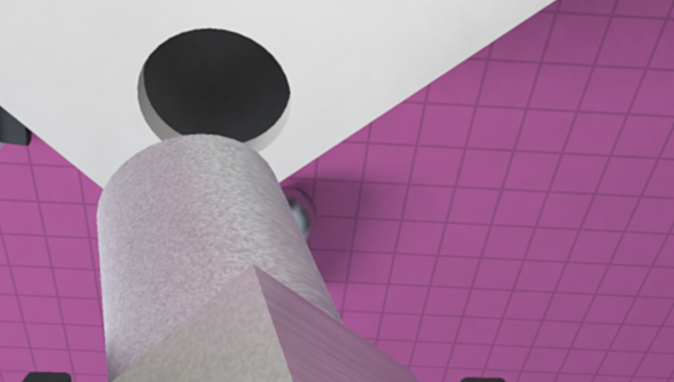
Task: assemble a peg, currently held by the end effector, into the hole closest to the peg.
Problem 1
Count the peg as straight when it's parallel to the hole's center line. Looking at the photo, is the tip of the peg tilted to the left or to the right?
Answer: To the left.
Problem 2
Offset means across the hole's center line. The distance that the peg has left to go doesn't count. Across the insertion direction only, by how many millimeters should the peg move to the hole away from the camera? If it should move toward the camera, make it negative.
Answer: -1.5 mm
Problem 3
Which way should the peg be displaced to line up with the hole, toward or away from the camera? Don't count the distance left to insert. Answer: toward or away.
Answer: toward
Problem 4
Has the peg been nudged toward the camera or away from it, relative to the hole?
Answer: Away from it
